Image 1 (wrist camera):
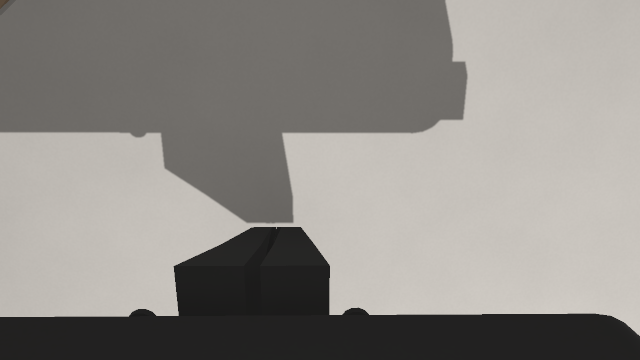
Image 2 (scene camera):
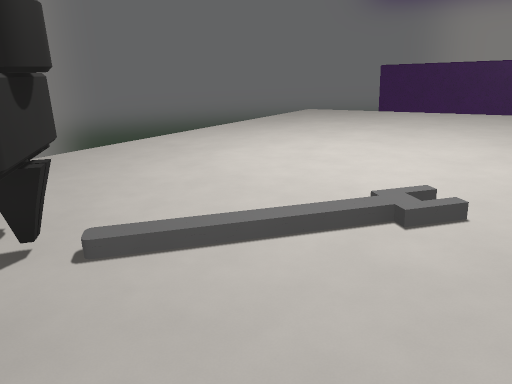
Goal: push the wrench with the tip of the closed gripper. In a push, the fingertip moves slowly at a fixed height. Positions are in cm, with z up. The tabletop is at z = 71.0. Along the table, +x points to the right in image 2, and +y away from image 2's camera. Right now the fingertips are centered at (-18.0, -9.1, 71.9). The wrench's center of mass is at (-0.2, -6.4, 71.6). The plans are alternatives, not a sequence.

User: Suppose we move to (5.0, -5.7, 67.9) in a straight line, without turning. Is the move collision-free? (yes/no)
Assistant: no

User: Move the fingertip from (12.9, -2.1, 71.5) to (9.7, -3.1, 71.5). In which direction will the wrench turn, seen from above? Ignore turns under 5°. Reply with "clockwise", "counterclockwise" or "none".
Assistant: none

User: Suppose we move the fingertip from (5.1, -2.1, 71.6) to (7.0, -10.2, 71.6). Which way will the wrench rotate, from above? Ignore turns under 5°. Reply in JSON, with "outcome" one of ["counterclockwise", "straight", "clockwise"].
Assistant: {"outcome": "clockwise"}

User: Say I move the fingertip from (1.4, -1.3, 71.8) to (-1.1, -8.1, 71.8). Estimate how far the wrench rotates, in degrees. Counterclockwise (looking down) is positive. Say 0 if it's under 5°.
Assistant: 0

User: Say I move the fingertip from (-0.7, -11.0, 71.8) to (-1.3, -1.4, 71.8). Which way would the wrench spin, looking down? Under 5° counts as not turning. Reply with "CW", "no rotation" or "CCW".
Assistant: CW

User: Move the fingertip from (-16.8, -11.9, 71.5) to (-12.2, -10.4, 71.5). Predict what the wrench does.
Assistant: It slides along with almost no turn.

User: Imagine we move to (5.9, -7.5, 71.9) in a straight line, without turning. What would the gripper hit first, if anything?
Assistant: The wrench

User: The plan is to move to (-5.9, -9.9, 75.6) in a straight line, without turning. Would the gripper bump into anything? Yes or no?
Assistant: No
